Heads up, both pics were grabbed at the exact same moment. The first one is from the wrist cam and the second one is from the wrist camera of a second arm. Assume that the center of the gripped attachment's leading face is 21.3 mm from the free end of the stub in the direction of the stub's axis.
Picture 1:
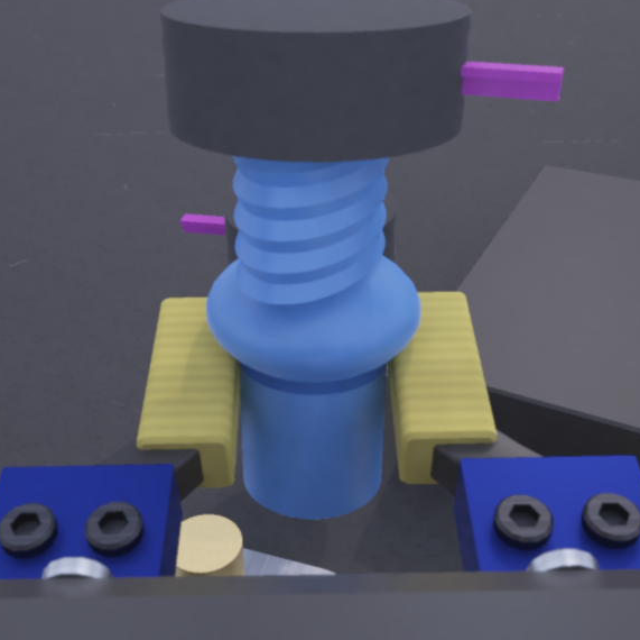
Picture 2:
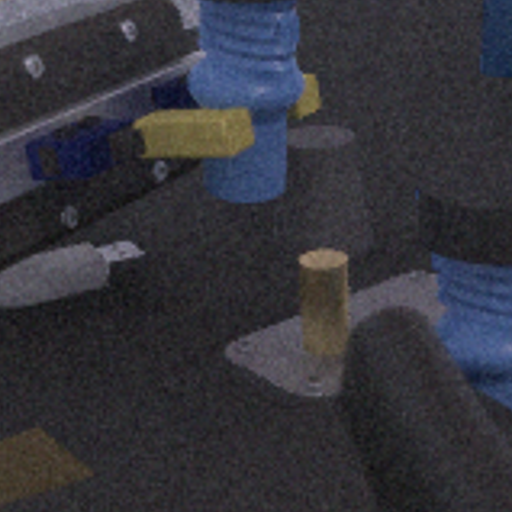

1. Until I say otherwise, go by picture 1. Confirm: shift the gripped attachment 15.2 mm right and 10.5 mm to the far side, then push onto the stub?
No. That move goes the wrong way. Tilt the gripped attachment's top 2.1° left and 6.5° to the near side, pivoting on its bottom. Move the gripped attachment 15.2 mm left and 10.5 mm to the far side. Then slide it straight on.
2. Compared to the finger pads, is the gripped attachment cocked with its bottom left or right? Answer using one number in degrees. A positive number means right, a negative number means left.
-1.5
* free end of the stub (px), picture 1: [204, 542]
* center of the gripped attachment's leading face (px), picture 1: [312, 476]
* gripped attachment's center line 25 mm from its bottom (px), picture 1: [313, 295]
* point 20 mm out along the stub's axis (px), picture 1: [191, 439]
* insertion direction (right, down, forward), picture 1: [0.03, 0.84, 0.55]
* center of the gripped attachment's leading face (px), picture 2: [245, 186]
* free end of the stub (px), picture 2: [323, 259]
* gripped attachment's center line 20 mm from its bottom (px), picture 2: [245, 98]
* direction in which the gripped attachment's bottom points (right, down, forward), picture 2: [0.07, 0.87, 0.49]
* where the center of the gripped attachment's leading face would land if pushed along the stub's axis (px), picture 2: [251, 278]
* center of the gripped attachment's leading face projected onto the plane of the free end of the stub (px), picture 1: [315, 589]
